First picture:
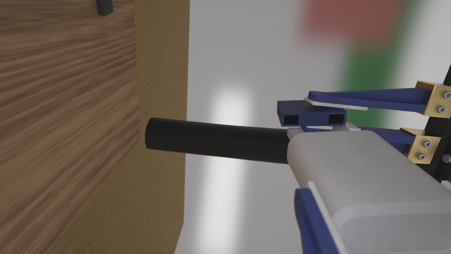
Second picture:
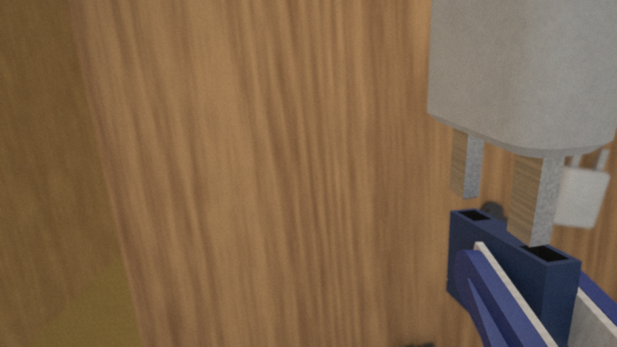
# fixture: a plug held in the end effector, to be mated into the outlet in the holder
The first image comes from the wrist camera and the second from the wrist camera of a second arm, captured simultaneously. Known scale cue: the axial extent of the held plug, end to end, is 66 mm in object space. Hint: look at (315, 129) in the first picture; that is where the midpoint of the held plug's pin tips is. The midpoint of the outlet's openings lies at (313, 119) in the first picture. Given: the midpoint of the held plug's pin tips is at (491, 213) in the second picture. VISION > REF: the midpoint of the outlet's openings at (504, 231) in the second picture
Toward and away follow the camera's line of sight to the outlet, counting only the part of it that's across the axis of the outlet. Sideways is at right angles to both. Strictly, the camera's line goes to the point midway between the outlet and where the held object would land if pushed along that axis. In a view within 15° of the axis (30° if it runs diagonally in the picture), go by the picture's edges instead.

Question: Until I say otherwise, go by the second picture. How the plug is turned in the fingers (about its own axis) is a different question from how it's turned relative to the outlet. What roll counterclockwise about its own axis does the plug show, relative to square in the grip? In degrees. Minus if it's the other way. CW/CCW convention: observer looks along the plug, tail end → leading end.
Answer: 0
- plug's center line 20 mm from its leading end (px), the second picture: (501, 123)
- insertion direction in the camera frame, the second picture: [0.04, 0.97, 0.23]
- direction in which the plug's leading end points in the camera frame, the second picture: [0.07, 0.93, 0.35]
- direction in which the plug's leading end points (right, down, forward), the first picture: [-0.04, -0.41, 0.91]
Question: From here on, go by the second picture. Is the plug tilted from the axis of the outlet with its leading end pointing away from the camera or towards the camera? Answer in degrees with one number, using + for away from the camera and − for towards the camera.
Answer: +7
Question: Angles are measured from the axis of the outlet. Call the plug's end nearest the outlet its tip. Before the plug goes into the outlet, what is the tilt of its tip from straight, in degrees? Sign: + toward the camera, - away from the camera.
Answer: -7°
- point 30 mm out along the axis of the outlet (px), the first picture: (330, 144)
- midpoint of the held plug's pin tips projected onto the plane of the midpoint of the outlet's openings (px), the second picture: (489, 233)
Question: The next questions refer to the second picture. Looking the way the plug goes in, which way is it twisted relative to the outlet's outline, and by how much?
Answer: Clockwise, 2°
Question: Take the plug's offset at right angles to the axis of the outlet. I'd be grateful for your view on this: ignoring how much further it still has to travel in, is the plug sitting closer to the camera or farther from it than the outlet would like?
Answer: closer
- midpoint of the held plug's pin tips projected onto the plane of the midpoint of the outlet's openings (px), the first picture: (313, 126)
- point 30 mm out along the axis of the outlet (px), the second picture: (516, 93)
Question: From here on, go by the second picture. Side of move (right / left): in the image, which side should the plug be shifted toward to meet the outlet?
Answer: Right
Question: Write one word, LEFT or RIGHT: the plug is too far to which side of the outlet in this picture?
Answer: LEFT
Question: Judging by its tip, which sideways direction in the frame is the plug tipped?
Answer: Left
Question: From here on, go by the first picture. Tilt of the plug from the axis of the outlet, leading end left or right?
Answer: left
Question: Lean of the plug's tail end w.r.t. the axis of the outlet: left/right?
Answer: right
